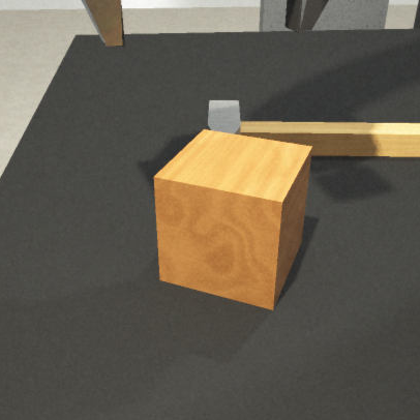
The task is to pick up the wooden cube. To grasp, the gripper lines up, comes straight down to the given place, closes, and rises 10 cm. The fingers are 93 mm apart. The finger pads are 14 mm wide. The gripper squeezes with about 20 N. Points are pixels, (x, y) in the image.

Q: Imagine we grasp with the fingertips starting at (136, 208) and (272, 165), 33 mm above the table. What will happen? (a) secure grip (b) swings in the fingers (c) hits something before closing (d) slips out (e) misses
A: d
